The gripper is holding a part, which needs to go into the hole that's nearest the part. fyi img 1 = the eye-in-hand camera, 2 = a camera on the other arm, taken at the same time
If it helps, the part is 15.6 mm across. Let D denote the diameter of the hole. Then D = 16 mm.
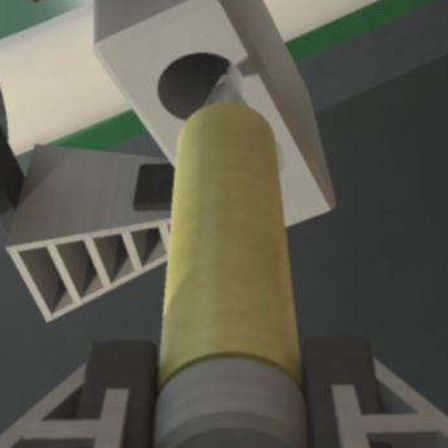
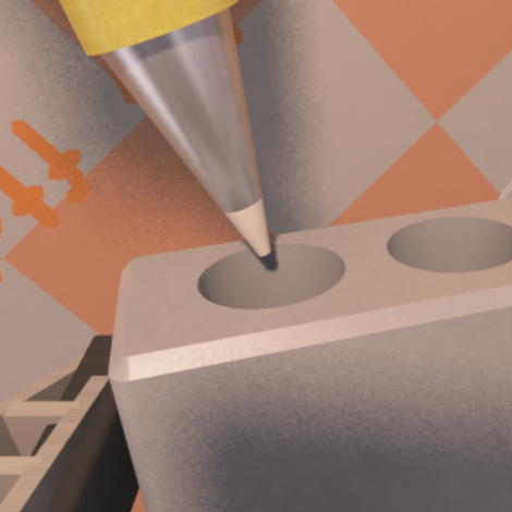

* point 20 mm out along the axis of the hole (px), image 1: (209, 162)
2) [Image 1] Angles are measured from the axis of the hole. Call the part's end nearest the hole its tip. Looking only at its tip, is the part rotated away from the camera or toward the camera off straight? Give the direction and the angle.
Away from the camera, 14°
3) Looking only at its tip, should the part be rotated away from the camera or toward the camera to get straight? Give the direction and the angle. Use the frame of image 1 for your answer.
Toward the camera, 14°
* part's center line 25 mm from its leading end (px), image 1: (226, 143)
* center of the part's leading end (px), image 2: (264, 252)
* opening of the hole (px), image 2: (272, 273)
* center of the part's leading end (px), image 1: (225, 78)
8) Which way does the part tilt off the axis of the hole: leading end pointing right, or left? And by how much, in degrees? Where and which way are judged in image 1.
4° right
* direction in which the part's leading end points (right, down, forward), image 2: [0.29, 0.83, 0.47]
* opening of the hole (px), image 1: (200, 88)
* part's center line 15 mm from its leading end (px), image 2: (210, 131)
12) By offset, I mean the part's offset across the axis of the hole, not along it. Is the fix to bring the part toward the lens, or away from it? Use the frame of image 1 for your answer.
Away from the lens, 1.9 mm.
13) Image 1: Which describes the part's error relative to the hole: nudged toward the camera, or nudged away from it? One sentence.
It's nudged toward the camera.
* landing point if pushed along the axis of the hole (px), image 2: (264, 255)
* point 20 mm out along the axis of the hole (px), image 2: (245, 88)
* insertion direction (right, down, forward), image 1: [-0.10, -0.76, 0.64]
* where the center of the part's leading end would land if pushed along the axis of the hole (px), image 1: (225, 77)
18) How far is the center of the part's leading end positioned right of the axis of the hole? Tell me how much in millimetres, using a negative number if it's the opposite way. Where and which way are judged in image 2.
-0.5
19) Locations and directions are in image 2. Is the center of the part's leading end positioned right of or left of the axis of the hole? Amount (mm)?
0.5 mm left
